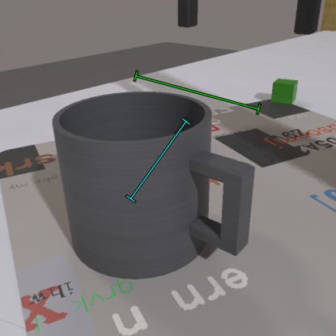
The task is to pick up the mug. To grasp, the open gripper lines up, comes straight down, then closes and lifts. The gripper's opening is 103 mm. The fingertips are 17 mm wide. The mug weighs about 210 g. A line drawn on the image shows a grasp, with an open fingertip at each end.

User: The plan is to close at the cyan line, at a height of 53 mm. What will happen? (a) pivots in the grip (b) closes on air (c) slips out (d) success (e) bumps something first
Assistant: d
